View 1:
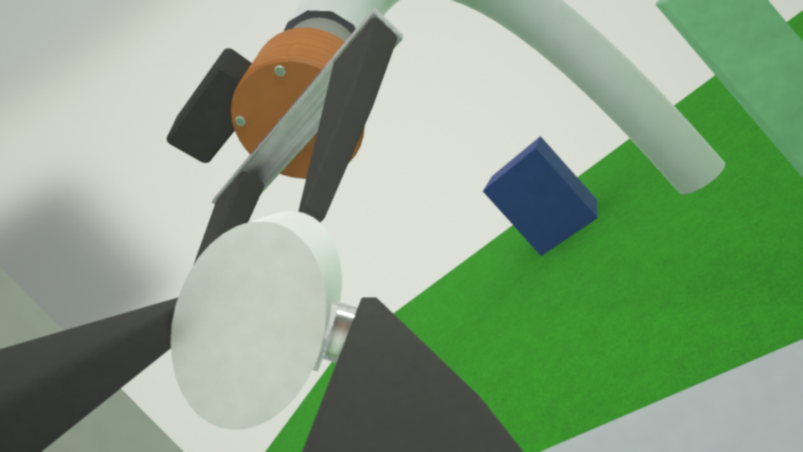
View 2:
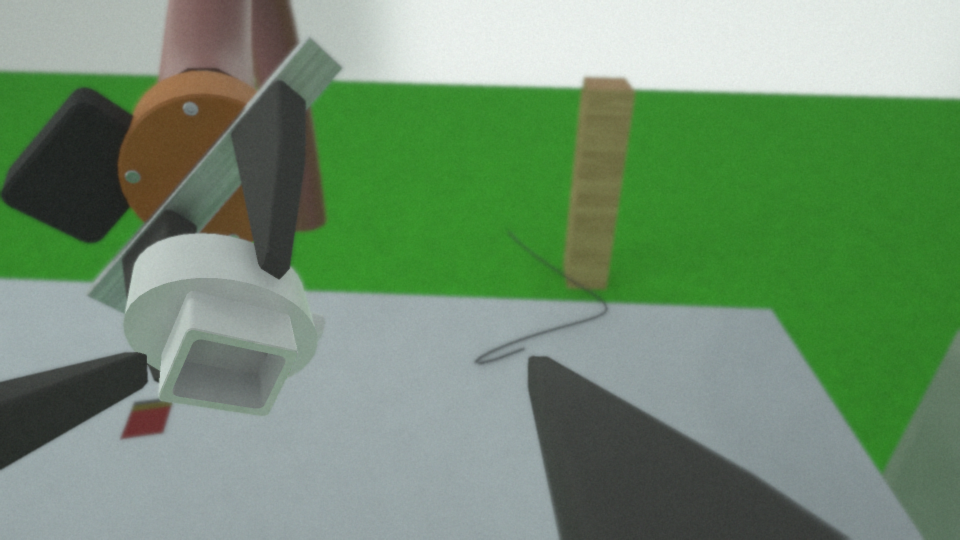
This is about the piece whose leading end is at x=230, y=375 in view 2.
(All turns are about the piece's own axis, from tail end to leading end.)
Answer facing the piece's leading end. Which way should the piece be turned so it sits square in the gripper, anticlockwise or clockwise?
Clockwise

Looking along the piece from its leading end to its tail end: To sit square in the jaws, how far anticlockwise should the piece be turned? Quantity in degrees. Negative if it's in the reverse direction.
-16.6

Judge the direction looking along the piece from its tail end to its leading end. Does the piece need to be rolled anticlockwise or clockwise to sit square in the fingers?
Anticlockwise
